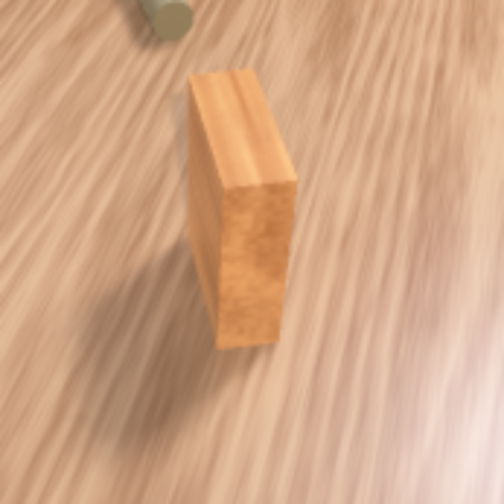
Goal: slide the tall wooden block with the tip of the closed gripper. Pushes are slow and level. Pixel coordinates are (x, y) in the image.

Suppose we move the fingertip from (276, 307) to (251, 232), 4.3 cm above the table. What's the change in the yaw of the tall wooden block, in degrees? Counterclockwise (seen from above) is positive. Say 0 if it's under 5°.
0
